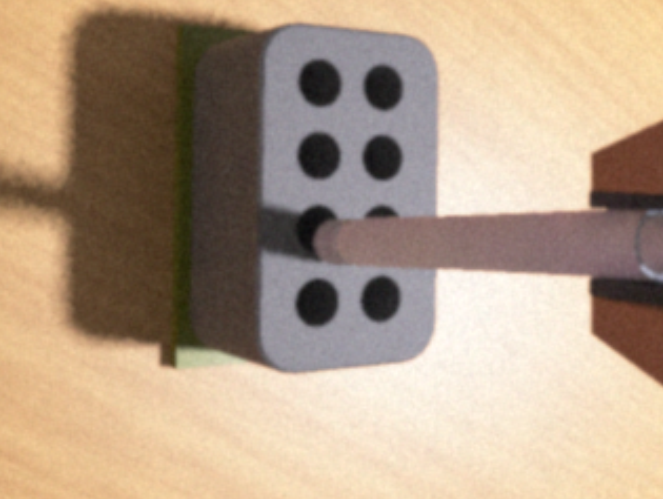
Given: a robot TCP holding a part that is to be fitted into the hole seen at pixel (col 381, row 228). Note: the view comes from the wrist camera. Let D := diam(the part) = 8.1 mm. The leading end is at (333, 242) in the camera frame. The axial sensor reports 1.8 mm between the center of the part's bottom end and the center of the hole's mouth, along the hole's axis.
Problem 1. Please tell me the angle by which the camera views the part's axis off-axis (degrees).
24
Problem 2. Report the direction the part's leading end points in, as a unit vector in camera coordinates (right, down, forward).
[-0.53, 0.07, 0.85]
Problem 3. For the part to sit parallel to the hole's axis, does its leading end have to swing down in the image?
no
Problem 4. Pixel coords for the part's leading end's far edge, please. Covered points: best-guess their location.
(348, 243)
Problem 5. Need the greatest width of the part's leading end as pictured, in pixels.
34
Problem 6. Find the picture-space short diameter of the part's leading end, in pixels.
31
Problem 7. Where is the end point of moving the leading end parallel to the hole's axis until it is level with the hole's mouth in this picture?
(328, 241)
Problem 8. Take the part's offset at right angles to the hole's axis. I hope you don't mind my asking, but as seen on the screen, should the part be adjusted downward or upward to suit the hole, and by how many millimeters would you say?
Upward, 3.2 mm
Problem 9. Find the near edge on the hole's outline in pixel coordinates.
(361, 226)
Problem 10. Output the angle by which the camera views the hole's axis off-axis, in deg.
30
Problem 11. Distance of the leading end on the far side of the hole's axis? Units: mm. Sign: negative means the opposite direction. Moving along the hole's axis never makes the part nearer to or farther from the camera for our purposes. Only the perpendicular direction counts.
-10.8
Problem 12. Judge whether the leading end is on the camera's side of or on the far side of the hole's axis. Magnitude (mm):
10.8 mm to the camera's side
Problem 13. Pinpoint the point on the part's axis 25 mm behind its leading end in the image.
(397, 242)
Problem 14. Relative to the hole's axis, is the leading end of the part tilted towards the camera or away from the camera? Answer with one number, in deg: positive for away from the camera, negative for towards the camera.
+4
